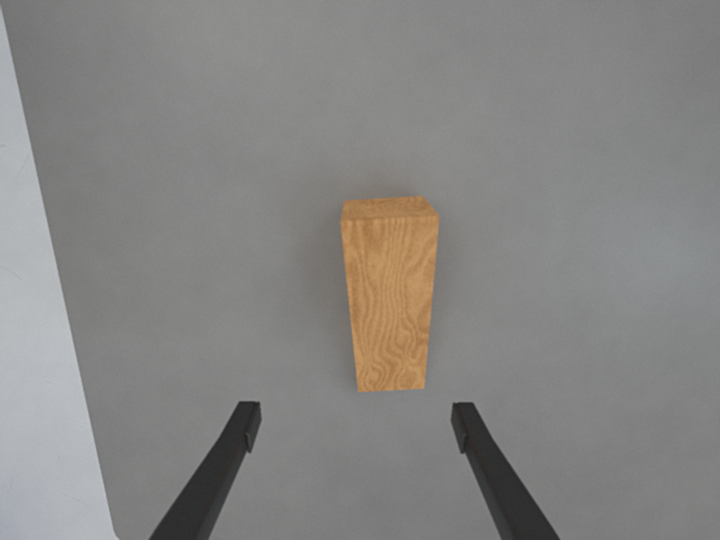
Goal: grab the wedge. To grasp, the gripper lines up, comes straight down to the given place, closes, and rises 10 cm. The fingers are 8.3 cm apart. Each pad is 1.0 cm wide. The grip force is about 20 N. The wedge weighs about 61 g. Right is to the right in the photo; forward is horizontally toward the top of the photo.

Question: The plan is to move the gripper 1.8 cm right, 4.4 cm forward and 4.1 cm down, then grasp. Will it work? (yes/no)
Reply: yes

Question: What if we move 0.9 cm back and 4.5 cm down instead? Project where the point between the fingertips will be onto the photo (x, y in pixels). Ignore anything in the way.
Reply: (356, 368)
